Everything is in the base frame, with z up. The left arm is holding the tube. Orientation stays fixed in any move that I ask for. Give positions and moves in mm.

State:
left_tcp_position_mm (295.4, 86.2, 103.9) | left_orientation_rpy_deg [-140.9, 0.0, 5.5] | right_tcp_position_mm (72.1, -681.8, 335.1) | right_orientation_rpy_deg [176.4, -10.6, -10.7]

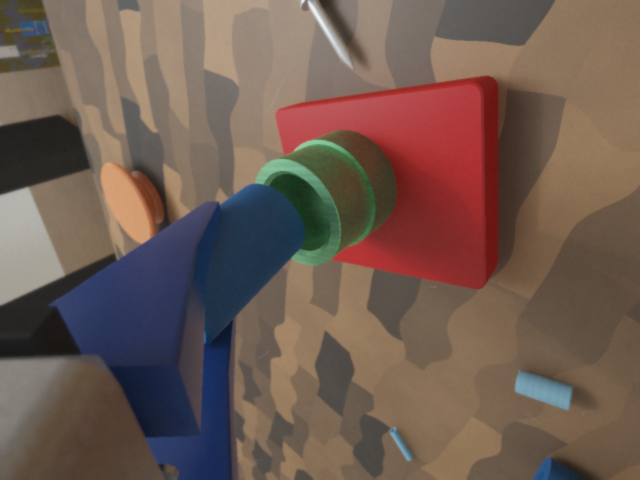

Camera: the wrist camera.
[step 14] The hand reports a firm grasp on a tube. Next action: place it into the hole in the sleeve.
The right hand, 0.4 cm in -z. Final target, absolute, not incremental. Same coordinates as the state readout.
(72.1, -681.8, 331.1)
